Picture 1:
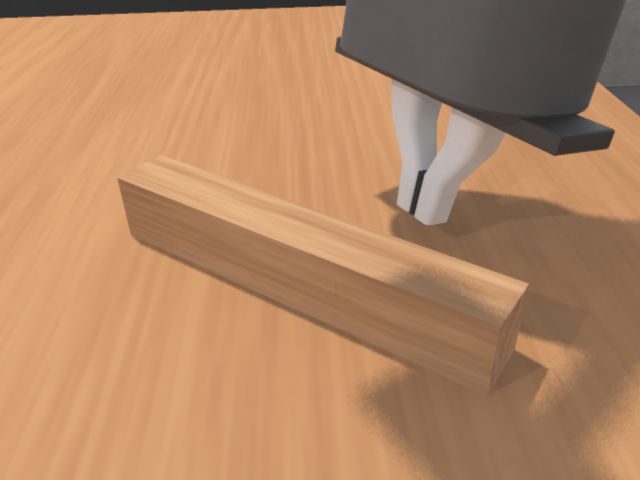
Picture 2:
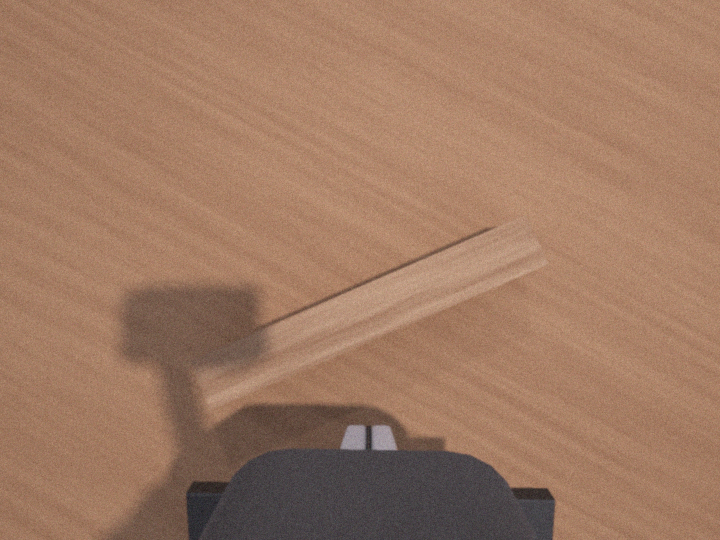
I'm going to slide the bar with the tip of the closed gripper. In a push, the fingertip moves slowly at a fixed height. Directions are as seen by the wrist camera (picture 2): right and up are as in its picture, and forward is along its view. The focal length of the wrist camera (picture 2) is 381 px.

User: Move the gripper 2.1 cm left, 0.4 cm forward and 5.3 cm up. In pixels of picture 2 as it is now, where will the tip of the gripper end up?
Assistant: (319, 312)

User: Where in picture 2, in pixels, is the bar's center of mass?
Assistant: (368, 310)

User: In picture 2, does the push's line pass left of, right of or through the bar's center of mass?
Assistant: Left of it

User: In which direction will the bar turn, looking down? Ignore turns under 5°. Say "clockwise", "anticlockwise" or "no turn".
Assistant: clockwise

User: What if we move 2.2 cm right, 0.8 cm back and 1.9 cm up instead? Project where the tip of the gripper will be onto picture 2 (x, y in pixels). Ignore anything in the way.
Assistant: (424, 398)
